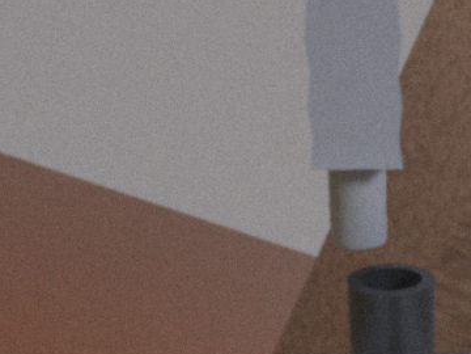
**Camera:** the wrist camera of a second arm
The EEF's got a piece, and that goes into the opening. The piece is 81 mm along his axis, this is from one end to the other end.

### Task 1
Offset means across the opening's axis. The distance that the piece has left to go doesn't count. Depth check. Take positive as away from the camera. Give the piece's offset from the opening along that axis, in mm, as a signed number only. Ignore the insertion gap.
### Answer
+7.5

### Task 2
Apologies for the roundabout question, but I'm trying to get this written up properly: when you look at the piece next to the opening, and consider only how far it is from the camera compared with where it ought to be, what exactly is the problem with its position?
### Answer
It's too far from the camera
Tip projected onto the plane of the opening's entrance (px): (359, 259)
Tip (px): (358, 241)
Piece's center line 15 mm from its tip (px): (355, 128)
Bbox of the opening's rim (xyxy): [360, 267, 422, 290]
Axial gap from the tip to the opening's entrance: 2.6 mm

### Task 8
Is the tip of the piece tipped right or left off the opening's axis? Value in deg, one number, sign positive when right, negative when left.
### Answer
0
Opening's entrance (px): (391, 278)
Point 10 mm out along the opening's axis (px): (389, 203)
